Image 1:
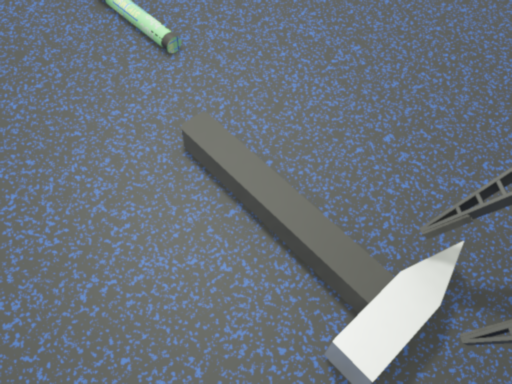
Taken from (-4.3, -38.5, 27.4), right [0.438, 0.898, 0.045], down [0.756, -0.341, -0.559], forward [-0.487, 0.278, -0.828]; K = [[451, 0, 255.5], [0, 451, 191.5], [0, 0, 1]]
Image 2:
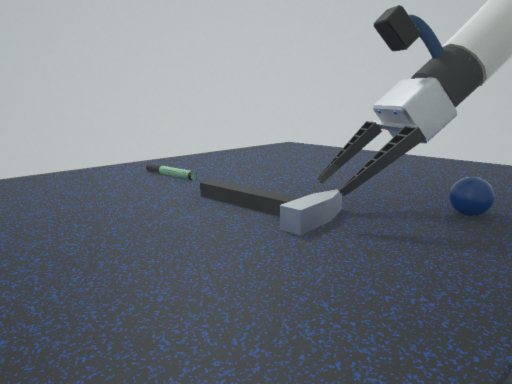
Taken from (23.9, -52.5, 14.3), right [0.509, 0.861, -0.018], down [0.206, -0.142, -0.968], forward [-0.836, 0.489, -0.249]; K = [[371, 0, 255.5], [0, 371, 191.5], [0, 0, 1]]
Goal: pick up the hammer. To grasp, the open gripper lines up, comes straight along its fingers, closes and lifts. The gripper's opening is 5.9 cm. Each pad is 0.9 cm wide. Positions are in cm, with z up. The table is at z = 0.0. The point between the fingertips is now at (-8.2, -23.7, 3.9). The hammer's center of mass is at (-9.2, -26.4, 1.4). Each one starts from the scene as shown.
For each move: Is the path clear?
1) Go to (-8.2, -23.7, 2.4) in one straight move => Yes
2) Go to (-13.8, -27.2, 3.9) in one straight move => Yes
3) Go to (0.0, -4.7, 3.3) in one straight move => No
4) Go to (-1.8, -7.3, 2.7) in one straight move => No
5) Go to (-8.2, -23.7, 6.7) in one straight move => Yes
